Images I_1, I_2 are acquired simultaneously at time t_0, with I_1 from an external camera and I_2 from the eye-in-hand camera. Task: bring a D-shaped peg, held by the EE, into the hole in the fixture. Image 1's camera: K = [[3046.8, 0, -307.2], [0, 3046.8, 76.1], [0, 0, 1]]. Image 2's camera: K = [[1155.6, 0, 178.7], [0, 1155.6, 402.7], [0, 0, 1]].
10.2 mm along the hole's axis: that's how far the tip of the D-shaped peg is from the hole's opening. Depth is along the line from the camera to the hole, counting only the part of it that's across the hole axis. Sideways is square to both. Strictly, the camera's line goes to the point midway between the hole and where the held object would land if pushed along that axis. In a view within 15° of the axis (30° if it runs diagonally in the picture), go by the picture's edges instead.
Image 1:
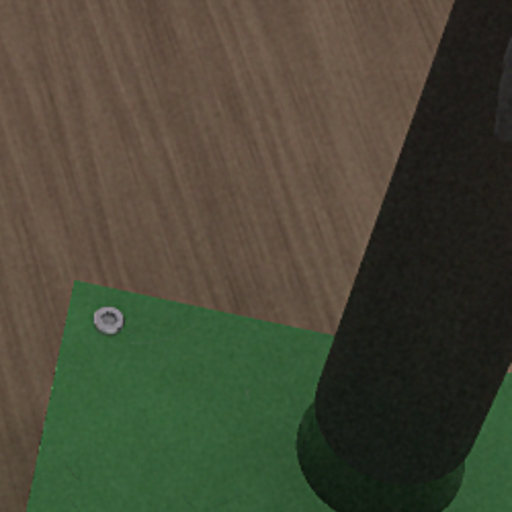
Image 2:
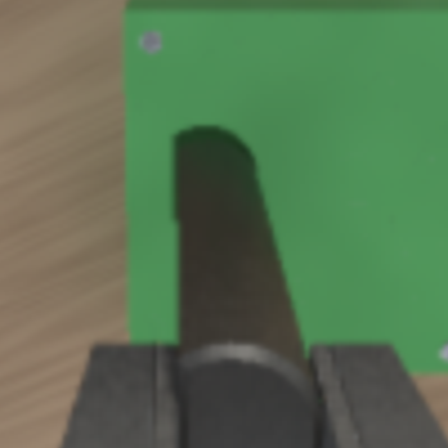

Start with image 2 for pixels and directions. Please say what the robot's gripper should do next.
It's lined up and straight, so guide it straight in.
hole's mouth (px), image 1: (380, 452)
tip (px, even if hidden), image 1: (394, 416)
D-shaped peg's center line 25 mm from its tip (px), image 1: (435, 315)
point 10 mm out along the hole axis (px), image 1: (395, 415)
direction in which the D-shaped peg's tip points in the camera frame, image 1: [-0.01, 0.57, 0.82]
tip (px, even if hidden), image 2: (207, 191)
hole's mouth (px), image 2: (204, 178)
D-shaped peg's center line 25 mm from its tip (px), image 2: (210, 225)
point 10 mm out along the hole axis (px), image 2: (205, 190)
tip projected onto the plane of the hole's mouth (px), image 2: (206, 179)
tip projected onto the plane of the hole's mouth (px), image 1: (378, 454)
